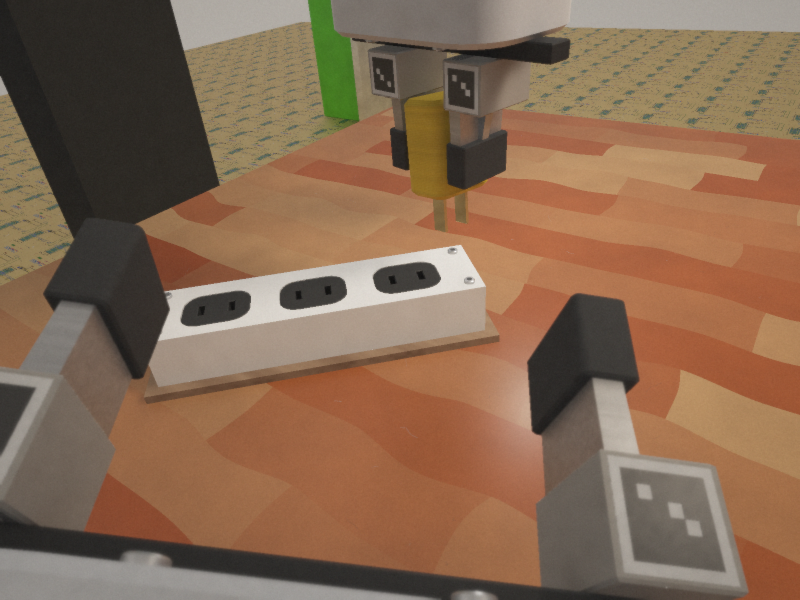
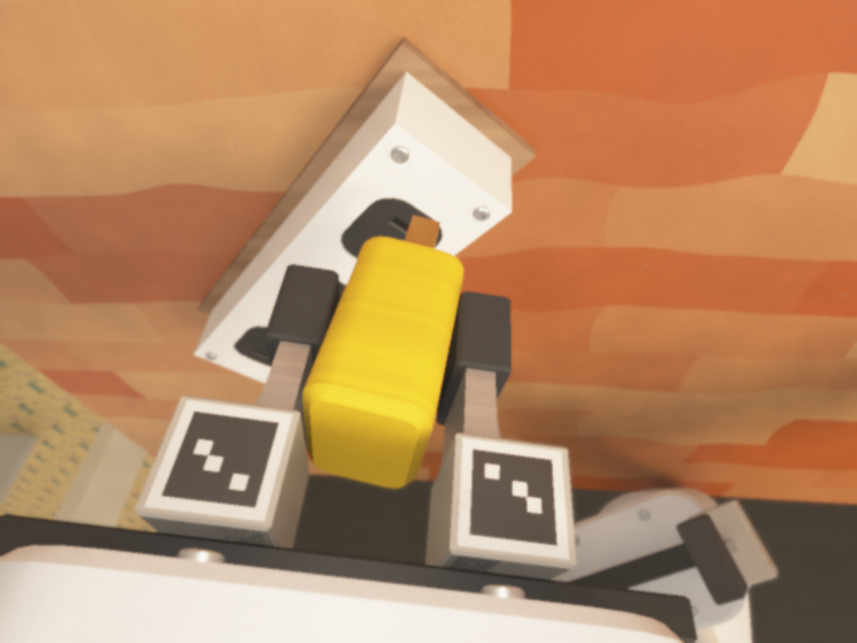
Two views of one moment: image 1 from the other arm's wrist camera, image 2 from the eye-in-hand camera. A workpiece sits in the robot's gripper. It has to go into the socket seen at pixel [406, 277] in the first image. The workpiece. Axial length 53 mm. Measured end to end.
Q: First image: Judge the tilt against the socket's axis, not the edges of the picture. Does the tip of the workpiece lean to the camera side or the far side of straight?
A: It leans to the camera side, by 7°.
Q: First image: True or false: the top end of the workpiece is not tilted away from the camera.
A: False
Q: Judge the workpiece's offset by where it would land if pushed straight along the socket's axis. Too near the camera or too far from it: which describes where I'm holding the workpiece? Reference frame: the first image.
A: Too far from it.
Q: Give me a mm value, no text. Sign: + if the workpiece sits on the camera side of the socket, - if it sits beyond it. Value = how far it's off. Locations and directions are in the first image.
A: -7.8
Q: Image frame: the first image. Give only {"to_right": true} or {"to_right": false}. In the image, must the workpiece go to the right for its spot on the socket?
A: {"to_right": false}
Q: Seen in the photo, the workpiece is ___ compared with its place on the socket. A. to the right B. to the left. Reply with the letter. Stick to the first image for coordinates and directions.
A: A
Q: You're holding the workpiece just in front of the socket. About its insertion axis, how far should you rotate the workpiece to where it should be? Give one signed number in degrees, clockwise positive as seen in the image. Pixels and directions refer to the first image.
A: +31°
